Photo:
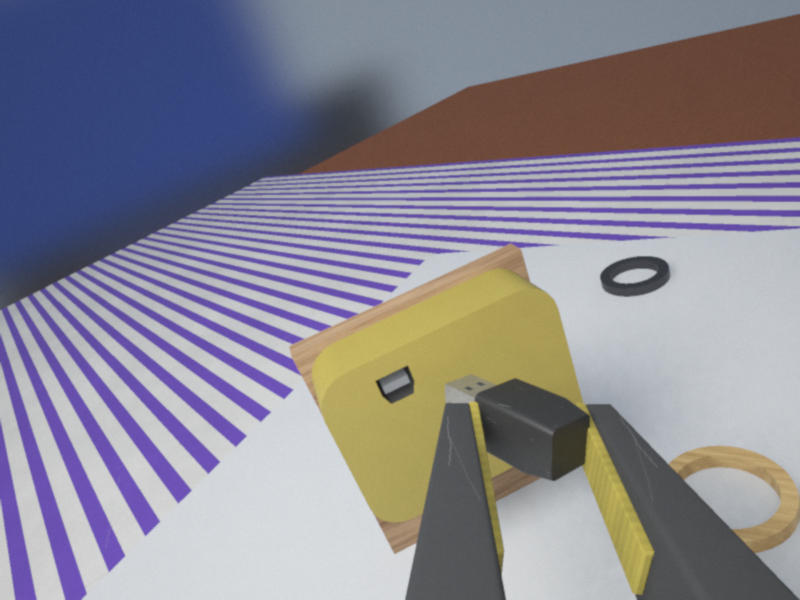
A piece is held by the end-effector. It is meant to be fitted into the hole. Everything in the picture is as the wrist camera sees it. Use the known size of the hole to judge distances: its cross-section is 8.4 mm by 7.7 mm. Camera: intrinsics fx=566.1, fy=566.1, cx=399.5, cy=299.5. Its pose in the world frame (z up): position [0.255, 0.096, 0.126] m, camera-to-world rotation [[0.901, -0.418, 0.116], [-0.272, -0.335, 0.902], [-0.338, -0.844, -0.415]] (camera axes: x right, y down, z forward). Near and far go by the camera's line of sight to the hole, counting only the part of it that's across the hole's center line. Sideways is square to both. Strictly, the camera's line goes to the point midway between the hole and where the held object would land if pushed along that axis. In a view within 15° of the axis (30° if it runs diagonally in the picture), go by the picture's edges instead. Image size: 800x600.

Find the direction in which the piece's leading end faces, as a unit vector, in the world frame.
[-0.35, 0.93, 0.03]
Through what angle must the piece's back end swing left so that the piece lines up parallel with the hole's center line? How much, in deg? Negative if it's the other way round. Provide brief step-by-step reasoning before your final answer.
Leading end at [457, 393]
30 mm back along its center line: [564, 444]
If it were straight, that would be at [518, 473]
The difference has a component of 56.1 px right
At about 5.41 px/mm, that's 56.1 / 5.41 = 10.4 mm
Its back end leans asin(10.4 / 30) = 20° that way, so its leading end points left
Answer: 20
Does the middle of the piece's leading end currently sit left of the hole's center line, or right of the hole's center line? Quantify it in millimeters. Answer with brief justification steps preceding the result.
Leading end at [457, 393], hole at [397, 386]
Gap along the axis ≈ 6.7 mm
Pushed straight in, it lands at [447, 379]
Its miss has a component of 45.7 px right
Scale that way ≈ 4.22 px/mm
Offset = 45.7 / 4.22 = 10.8 mm
Answer: right, 10.8 mm
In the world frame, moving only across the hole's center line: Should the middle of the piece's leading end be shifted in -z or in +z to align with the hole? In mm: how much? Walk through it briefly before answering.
Move right ≈ -10.8 mm, along [0.99, 0.00, 0.16]
Move away from the camera ≈ -6.5 mm, along [0.16, 0.00, -0.99]
z: -10.8 × 0.16 + -6.5 × -0.99 = 4.7 mm
Answer: +z, 4.7 mm
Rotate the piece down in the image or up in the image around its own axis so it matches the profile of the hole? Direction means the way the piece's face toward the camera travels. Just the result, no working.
down
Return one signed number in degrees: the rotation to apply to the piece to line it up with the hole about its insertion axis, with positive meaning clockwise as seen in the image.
-20
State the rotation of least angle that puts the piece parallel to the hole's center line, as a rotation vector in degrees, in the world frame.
[-2, 0, -21]
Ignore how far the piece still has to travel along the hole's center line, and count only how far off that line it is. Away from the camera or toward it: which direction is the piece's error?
Away from the camera.
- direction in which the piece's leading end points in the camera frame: [-0.58, -0.19, 0.79]
